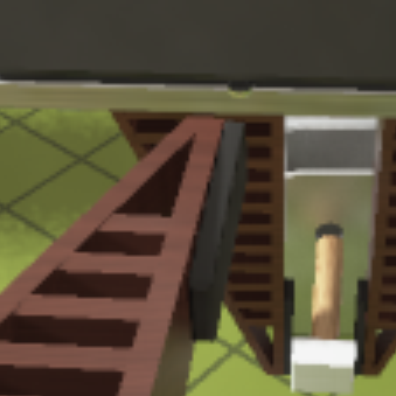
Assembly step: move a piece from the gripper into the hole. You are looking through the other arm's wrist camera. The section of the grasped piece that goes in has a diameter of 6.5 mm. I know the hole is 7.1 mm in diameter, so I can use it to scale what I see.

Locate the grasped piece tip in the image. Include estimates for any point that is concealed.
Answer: (331, 242)

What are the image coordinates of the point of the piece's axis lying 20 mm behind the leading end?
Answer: (326, 312)

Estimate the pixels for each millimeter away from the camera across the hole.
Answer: 3.0

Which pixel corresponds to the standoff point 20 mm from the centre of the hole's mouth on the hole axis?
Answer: (329, 291)

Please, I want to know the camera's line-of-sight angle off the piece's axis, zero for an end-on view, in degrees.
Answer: 55 degrees

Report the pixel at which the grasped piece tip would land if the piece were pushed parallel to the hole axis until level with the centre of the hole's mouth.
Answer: (331, 235)

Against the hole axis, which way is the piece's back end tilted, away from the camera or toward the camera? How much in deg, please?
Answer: away, 13 degrees

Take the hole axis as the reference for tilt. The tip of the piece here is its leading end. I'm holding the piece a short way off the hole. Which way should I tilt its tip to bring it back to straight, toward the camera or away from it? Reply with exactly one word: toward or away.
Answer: away

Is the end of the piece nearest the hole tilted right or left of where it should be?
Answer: right

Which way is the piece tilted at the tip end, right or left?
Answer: Right
